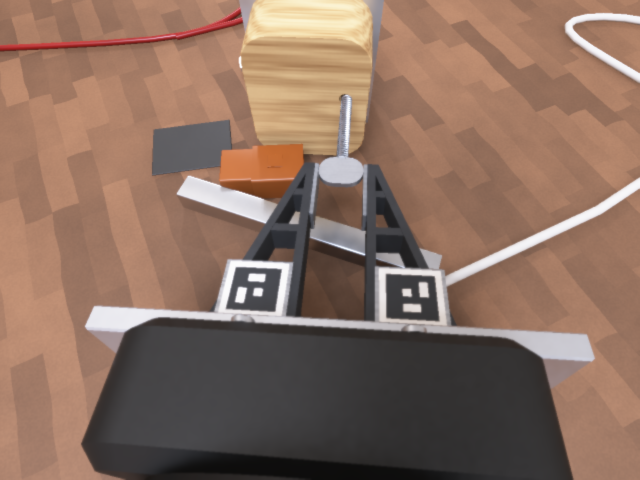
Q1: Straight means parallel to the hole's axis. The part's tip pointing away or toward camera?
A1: toward
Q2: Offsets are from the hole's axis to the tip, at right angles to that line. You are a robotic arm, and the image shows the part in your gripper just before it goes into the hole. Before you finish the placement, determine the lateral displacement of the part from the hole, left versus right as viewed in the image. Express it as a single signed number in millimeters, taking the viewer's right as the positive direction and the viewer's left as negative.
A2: +0.6 mm
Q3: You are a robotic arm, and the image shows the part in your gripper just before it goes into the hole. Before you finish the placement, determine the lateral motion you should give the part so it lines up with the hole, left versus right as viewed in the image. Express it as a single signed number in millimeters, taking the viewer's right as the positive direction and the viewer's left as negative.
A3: -0.6 mm
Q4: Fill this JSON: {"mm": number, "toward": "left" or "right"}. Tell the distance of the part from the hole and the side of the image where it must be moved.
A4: {"mm": 0.6, "toward": "left"}
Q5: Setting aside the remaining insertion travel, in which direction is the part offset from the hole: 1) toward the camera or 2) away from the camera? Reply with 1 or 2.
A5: 1
